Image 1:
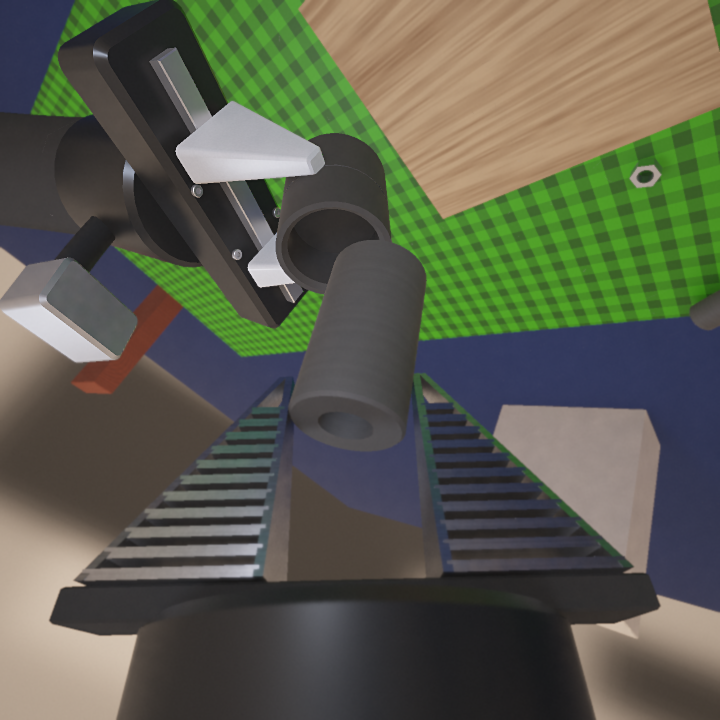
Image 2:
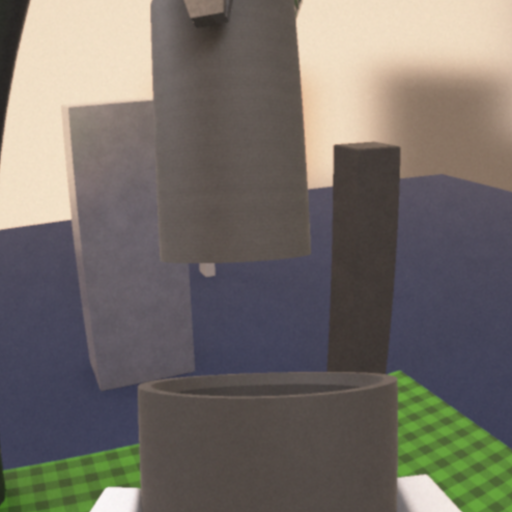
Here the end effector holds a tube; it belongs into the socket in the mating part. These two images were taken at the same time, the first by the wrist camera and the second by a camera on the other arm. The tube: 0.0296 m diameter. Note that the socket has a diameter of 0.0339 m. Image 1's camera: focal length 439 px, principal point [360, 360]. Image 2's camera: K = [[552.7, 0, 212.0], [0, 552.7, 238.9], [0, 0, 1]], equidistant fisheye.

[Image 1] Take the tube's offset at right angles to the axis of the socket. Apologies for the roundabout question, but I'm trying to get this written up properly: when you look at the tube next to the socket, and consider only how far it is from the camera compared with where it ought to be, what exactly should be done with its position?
Move it farther from the camera
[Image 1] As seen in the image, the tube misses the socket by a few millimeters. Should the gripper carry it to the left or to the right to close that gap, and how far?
To the left, 15.0 mm
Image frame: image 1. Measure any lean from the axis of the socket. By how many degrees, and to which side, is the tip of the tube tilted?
12° to the right
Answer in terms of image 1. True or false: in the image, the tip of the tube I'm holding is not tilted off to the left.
True
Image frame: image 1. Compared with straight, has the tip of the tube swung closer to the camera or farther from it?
closer
